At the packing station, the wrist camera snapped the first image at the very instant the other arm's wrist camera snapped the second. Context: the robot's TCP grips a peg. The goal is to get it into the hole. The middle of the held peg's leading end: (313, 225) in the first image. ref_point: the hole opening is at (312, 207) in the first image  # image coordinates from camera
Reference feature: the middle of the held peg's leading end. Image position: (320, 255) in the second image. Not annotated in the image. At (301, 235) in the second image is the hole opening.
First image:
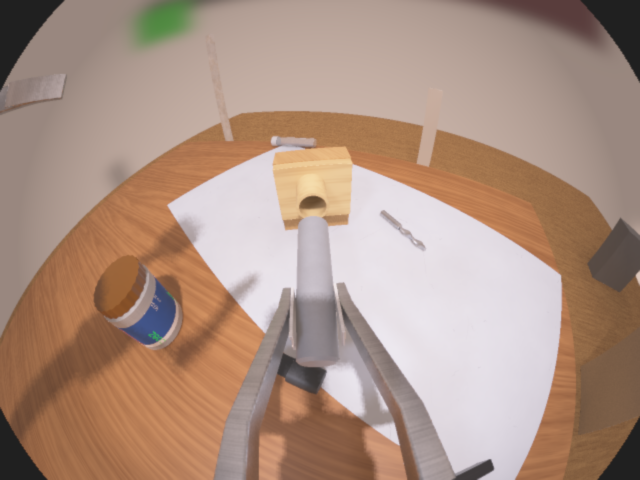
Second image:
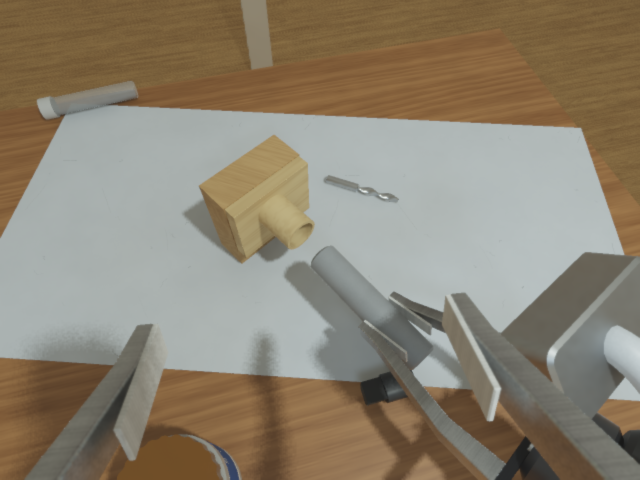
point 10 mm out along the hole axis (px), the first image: (313, 213)
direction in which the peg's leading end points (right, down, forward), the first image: [-0.05, -0.77, 0.64]
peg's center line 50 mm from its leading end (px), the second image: (365, 300)
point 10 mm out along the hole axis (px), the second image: (310, 242)
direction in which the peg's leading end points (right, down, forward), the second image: [-0.67, -0.67, 0.33]
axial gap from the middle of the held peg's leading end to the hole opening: 23.5 mm
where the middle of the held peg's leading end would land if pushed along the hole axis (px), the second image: (300, 237)
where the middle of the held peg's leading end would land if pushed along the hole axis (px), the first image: (311, 208)
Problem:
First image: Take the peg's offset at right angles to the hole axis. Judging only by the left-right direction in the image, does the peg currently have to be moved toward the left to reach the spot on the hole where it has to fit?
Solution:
No
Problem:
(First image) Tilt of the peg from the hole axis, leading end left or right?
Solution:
right
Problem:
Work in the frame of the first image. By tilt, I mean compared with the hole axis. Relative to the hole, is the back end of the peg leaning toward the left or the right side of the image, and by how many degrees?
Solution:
Toward the left side, 2.6 degrees
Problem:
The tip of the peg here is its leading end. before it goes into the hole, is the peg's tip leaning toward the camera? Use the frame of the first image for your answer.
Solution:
yes
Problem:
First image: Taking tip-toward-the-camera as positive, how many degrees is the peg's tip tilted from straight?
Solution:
2.9 degrees
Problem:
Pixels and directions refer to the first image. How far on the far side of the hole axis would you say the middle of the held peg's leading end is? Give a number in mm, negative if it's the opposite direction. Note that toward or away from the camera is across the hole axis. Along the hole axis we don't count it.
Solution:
1.4
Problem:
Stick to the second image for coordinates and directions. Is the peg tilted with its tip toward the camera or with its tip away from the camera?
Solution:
It's tilted 1.8° with its tip toward the camera.
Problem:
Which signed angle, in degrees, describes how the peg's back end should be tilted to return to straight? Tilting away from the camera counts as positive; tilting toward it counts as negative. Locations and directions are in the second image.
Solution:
-1.8°
